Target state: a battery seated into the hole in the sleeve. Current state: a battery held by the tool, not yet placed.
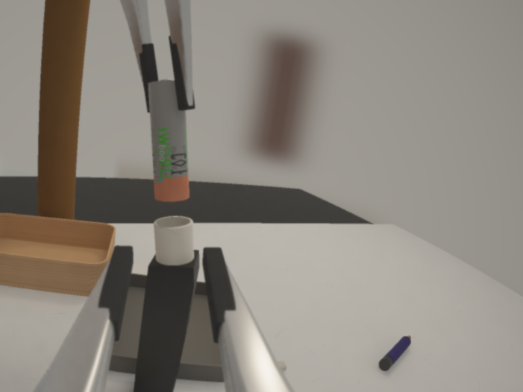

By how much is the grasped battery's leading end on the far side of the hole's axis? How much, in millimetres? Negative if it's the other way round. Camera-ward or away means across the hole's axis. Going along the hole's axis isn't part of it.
0
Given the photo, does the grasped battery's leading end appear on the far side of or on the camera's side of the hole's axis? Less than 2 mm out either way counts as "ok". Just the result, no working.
ok
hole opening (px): (173, 221)
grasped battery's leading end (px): (172, 197)
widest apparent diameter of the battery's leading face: 34 px
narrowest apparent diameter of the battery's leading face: 8 px
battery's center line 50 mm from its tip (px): (168, 115)
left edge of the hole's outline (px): (155, 222)
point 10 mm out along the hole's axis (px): (172, 206)
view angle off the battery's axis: 76.7°
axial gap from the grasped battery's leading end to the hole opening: 15 mm
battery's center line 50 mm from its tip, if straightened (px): (167, 115)
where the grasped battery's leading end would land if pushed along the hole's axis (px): (173, 221)
